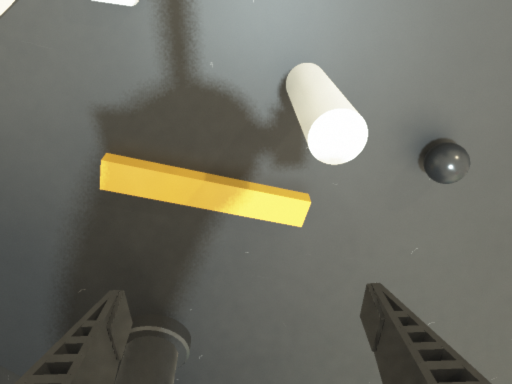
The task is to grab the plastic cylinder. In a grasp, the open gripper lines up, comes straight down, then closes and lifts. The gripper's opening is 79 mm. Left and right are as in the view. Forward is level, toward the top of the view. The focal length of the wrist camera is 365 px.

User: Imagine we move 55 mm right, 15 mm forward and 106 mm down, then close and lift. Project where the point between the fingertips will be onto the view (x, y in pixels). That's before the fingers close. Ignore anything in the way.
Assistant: (340, 138)

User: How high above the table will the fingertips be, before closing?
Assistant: 107 mm

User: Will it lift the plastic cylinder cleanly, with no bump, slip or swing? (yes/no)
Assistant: yes

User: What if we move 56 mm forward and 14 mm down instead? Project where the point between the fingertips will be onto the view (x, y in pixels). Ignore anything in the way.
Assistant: (243, 131)

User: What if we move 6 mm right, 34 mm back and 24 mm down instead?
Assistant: (259, 314)

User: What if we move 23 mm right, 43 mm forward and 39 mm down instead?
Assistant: (304, 139)

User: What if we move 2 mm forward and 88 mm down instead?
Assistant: (244, 174)

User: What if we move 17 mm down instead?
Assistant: (246, 268)

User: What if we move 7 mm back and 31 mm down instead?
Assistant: (245, 258)

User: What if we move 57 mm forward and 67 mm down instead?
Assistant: (242, 80)
